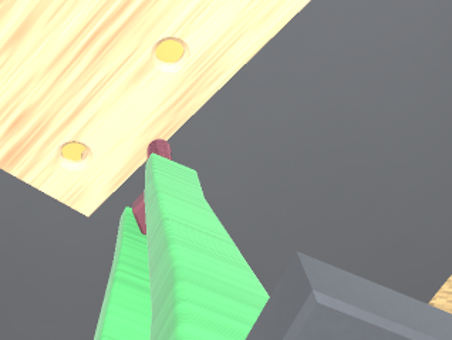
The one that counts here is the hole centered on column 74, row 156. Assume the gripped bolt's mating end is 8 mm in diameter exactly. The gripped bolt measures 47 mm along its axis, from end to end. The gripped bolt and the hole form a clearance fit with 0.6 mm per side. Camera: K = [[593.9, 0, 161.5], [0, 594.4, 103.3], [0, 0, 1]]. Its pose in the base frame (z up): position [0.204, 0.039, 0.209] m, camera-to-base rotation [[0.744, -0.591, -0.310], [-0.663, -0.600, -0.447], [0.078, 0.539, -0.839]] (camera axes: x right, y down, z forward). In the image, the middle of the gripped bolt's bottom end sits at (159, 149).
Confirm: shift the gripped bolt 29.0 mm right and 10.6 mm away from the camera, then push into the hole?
No. That move goes the wrong way. Swing the gripped bolt's tail end 4 deg right and 15 deg away from the camera, pivoting on its leading end. Shift the gripped bolt 29.0 mm left and 10.6 mm away from the camera. Then push it straight in.
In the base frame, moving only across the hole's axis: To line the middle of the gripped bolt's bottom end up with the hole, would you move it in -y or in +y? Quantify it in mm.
+y, 12.1 mm
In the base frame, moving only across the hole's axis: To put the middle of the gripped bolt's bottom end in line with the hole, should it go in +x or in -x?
-x
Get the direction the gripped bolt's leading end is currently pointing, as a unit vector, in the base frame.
[-0.13, -0.24, -0.96]
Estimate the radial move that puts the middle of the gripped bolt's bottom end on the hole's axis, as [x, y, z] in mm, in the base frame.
[-28.4, 12.1, 0.0]
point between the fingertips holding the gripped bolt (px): (157, 195)
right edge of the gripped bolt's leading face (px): (170, 149)
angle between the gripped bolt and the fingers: 0 deg
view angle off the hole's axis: 38 deg
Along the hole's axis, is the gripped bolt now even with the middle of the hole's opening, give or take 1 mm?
no
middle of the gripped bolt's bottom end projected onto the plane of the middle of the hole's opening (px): (156, 129)
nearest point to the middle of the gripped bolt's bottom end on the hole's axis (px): (72, 177)
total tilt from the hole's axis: 16 deg
